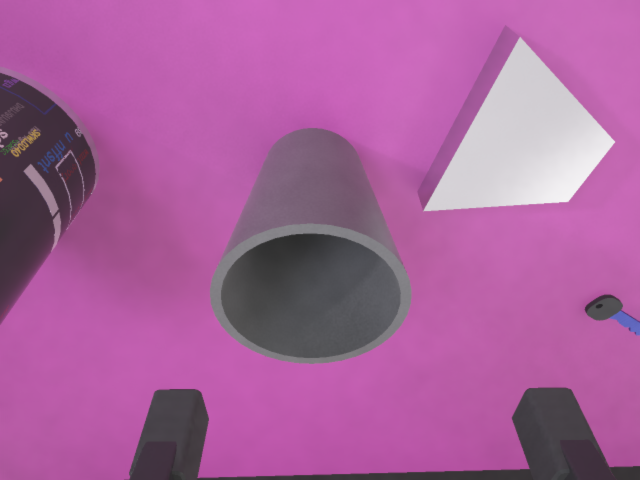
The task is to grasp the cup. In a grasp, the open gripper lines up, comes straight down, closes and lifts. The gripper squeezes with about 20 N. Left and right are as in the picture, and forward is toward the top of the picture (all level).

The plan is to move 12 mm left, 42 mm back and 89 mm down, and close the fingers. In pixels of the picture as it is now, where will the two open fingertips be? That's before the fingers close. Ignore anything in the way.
(233, 273) and (396, 273)

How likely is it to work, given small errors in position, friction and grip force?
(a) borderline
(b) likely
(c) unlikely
a
